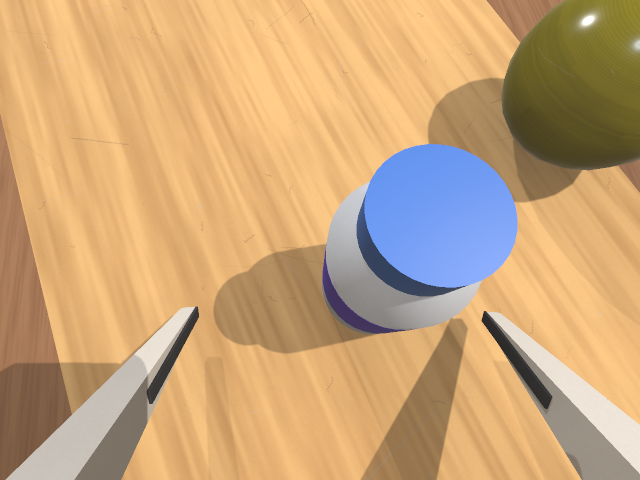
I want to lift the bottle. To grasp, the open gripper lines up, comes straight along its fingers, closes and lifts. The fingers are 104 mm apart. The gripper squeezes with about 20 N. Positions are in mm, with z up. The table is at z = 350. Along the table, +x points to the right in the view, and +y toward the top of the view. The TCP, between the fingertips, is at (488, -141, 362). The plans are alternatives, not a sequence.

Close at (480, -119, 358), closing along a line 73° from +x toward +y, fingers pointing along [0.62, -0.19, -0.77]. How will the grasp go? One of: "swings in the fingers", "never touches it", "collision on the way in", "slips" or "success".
never touches it

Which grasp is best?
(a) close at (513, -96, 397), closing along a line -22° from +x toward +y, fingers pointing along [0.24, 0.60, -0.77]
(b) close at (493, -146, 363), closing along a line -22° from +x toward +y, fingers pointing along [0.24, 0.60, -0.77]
(a)

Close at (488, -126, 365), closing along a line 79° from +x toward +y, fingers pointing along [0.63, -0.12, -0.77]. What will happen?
A finger catches its edge, and pushes it aside.

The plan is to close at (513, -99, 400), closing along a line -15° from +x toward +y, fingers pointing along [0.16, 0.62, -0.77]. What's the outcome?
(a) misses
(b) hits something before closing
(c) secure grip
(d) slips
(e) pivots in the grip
c

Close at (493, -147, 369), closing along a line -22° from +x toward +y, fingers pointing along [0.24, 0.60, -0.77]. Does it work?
No.

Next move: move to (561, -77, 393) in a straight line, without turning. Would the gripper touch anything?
Yes

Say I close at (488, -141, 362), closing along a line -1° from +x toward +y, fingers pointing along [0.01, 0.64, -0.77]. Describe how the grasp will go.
It slips out as the fingers close.

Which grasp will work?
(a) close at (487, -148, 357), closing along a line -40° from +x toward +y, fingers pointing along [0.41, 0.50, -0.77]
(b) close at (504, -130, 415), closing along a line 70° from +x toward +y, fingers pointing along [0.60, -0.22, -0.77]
(b)
